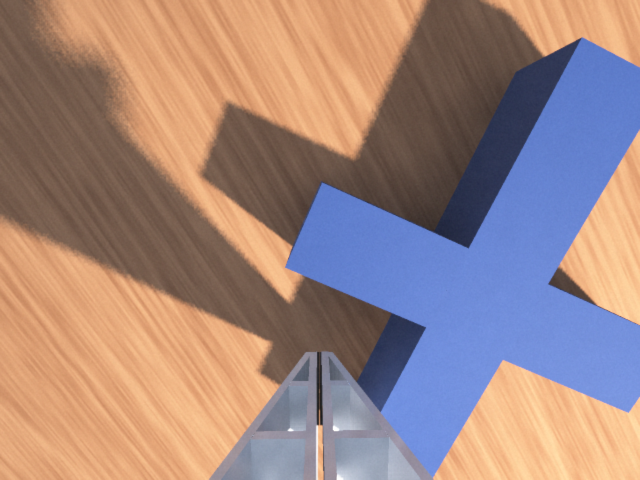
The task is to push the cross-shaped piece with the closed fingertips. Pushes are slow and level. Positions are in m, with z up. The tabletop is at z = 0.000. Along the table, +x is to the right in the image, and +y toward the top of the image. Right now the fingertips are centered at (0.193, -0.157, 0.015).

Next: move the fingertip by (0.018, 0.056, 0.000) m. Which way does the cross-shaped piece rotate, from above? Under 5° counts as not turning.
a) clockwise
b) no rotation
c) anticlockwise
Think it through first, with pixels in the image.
The push goes from (319, 370) to (373, 221).
In the image, it goes mostly up.
The center of mass is at (465, 289).
The push's line passes left of the center of mass.
Pushing up, left of the center of mass, turns it clockwise.
Answer: a
